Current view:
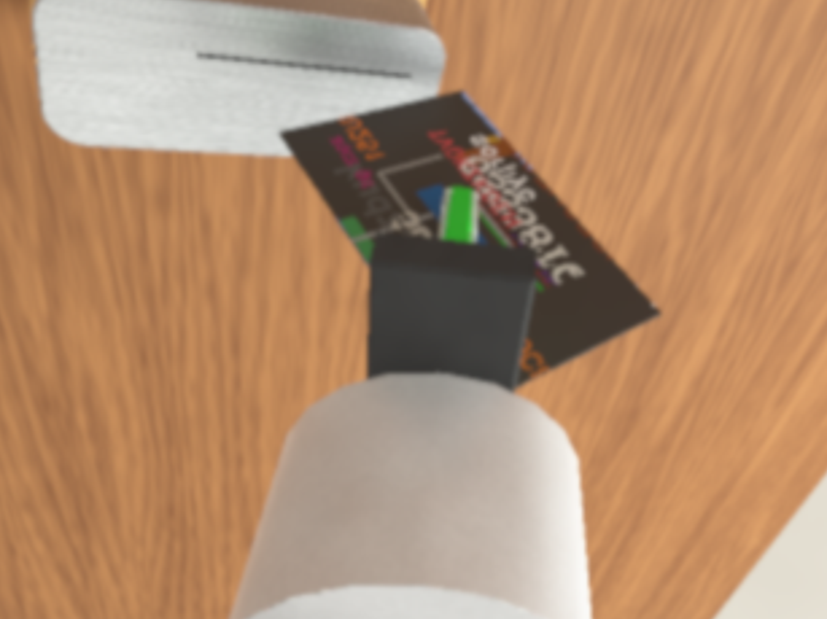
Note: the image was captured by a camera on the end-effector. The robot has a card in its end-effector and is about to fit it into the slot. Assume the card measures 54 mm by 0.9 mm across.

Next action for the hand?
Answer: Tilt the card's tail end 16° left and 14° toward the camera, pivoting on its leading end. Turn it 6° clockwise, as seen from its tail end. Shift the card 13 mm left and 11 mm toward the camera. Then guide it straight in.
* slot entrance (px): (310, 66)
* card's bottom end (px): (376, 110)
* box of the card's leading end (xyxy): [283, 90, 457, 132]
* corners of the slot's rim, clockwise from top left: (200, 53), (408, 74), (407, 78), (200, 57)
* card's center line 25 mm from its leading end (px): (425, 171)
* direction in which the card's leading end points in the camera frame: [-0.57, -0.68, 0.46]
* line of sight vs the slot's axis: 29°
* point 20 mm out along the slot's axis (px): (319, 106)
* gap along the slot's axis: 10 mm
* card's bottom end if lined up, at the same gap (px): (314, 86)
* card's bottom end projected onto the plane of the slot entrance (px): (369, 90)
